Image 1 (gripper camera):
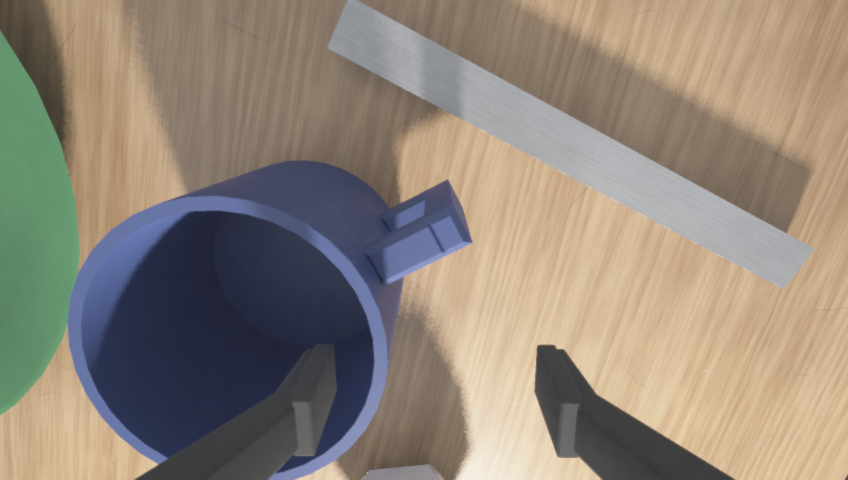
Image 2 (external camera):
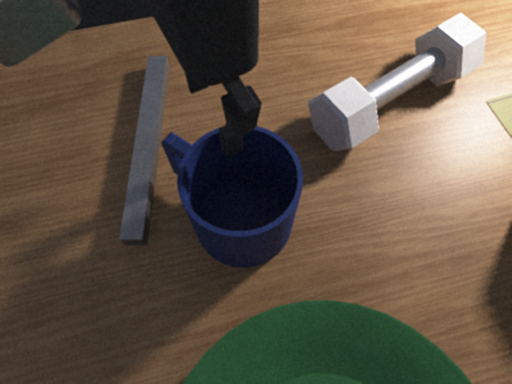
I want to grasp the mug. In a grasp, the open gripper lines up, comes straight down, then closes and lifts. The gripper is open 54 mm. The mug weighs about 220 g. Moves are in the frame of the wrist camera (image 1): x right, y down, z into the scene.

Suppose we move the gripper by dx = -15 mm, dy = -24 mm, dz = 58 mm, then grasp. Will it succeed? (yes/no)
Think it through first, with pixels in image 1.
Open fingertips: [324, 268] and [462, 268]
Their height above the table: 17 mm
Way in: clear.
The fingers overlap it by 65 mm from their tips.
Width at the pads: 4 mm
Once gripped, the pads press on it head-on.
Weight: about 220 g
Center of mass: [297, 281], 35 mm horizontally from the middle of where it's gripped
The pads can hold that.
Answer: yes
